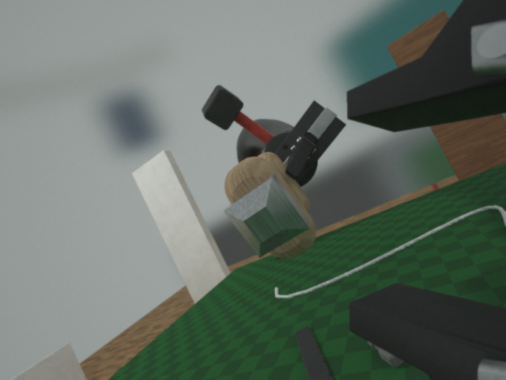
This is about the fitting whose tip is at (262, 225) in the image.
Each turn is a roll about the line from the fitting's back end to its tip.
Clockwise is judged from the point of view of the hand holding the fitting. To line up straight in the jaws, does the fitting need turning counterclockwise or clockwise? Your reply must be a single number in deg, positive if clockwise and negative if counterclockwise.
18
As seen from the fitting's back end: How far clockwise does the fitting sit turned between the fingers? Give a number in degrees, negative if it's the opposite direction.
-18
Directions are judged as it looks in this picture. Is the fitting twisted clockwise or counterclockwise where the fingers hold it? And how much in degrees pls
18° clockwise
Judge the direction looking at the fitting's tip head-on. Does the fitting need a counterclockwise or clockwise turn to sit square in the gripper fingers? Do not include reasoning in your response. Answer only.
counterclockwise
